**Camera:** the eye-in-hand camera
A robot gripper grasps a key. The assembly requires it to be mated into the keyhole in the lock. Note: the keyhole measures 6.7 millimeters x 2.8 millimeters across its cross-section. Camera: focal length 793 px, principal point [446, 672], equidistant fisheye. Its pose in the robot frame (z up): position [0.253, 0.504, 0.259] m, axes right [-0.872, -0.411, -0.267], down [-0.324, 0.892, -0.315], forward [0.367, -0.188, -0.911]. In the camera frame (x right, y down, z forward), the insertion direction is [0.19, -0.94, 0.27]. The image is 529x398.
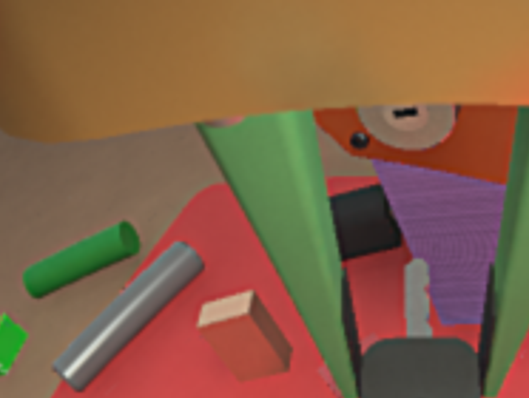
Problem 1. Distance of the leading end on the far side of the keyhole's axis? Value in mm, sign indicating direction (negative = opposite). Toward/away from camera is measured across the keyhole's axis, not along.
19.5

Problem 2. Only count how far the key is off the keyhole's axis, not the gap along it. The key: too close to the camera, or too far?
Too far

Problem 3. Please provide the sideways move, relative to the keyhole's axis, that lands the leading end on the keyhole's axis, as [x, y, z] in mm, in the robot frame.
[3.2, 0.8, 25.2]

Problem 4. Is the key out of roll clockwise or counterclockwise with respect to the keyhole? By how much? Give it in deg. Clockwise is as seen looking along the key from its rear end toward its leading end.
Can't tell exactly from this view: somewhere between 42° clockwise and 5° clockwise. I'd look again from closer, or from another side.

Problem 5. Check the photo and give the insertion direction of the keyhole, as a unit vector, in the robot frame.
[0.24, -0.97, 0.00]

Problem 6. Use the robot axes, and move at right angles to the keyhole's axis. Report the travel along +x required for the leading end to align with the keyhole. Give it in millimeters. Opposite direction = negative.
3.2

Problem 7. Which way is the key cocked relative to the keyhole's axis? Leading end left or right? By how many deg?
12° left

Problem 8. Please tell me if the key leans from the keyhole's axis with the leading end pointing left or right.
left

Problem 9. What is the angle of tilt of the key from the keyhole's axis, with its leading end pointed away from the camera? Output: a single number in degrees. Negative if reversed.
6

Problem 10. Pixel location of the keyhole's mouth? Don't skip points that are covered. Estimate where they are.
[405, 112]

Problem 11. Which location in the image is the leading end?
[417, 261]

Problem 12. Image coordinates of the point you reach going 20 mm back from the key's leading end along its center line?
[419, 316]

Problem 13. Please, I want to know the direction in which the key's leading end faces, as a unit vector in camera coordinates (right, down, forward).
[-0.03, -0.95, 0.32]

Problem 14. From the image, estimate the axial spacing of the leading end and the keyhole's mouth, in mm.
33.7

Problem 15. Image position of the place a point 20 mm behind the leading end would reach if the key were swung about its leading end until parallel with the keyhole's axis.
[400, 318]

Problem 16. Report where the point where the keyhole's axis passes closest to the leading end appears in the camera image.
[372, 188]

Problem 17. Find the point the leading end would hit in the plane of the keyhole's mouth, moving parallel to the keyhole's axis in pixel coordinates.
[444, 182]

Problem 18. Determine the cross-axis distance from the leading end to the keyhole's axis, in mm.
25.4
